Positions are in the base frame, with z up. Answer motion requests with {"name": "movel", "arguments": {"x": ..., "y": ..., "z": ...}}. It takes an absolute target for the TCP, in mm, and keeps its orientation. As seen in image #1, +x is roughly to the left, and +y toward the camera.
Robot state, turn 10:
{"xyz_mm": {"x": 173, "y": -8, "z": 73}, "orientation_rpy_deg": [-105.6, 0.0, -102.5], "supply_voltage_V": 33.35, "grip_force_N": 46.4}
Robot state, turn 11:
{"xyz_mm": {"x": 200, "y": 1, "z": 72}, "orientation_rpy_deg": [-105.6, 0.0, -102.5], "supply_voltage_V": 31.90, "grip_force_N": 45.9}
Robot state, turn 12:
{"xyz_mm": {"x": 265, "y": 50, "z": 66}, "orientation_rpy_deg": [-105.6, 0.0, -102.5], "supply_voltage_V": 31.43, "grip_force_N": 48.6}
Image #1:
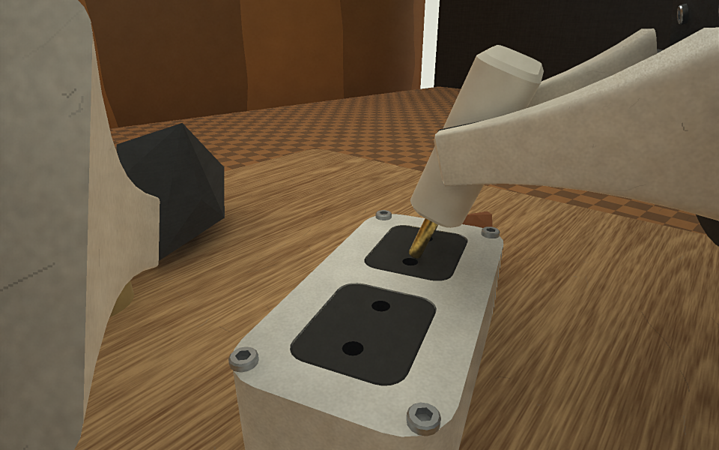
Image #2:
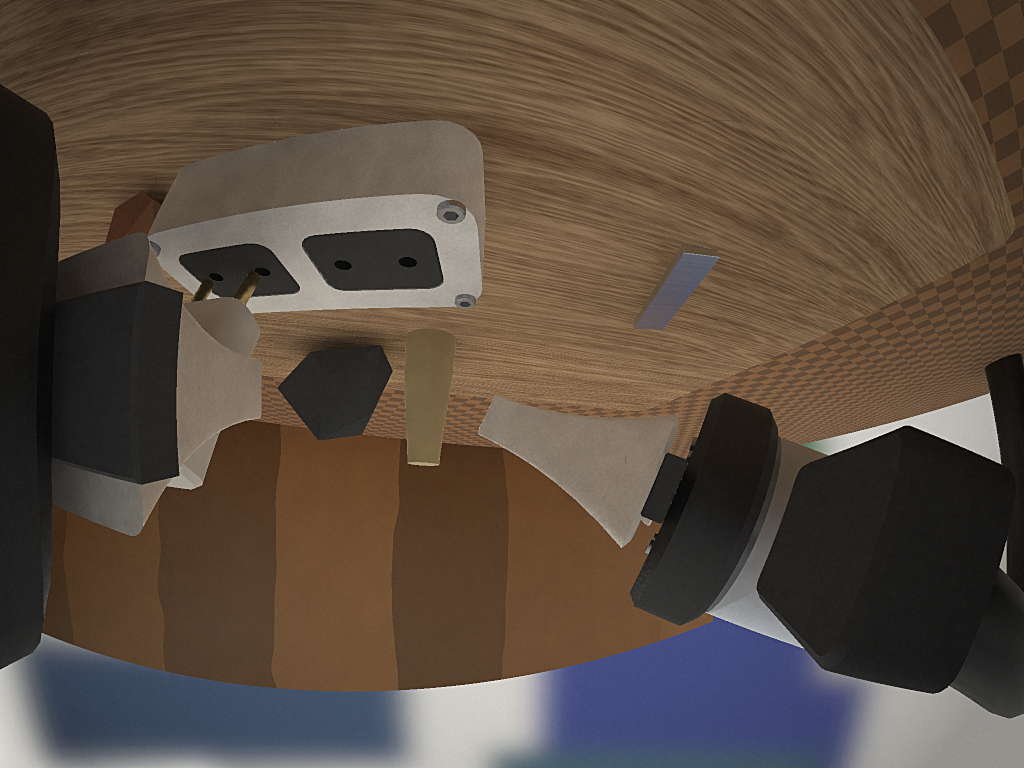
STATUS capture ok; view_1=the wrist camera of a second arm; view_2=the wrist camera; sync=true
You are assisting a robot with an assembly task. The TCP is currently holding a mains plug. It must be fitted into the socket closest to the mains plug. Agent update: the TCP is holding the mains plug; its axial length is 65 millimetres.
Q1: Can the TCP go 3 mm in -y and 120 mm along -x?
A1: {"name": "movel", "arguments": {"x": 145, "y": 47, "z": 66}}
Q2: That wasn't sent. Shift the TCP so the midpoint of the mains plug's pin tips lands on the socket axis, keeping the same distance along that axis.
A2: {"name": "movel", "arguments": {"x": 266, "y": 52, "z": 66}}
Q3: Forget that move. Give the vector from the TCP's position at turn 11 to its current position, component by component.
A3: {"x": 65, "y": 49, "z": -6}
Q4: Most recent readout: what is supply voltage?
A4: 31.43 V
